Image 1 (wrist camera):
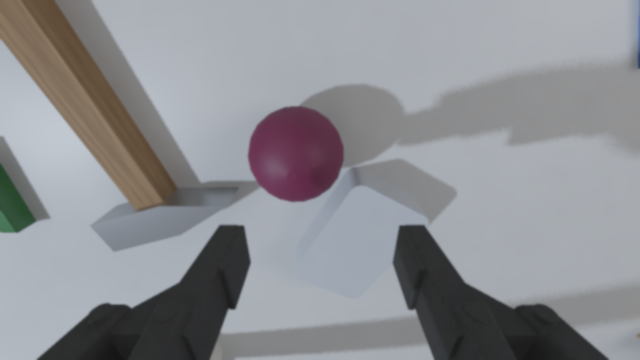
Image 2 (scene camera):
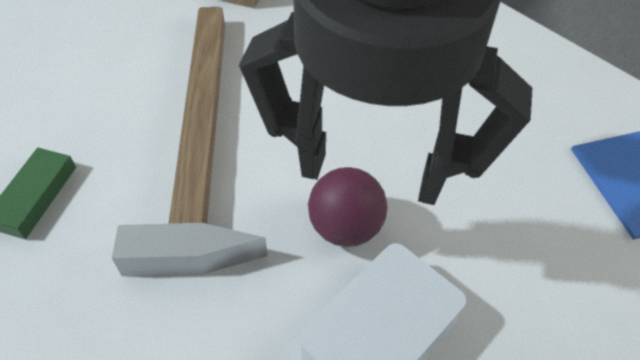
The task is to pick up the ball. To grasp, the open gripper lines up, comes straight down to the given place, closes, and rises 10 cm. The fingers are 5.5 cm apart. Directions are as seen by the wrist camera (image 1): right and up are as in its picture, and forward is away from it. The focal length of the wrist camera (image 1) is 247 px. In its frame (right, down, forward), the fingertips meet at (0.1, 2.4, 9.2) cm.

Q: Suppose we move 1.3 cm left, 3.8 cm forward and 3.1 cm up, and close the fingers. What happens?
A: It's held firmly, and lifts cleanly.

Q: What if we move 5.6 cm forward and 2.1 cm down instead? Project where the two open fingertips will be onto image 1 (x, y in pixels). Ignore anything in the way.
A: (275, 255) and (366, 255)

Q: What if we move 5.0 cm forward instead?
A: (273, 221) and (368, 221)
